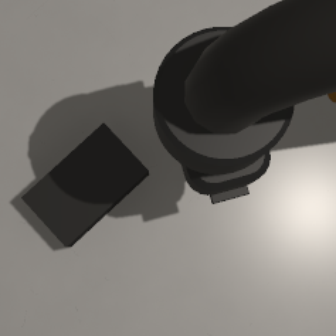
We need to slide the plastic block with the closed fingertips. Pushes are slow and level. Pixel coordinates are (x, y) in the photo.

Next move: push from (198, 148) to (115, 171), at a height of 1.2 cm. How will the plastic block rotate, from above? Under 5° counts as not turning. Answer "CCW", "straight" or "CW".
straight
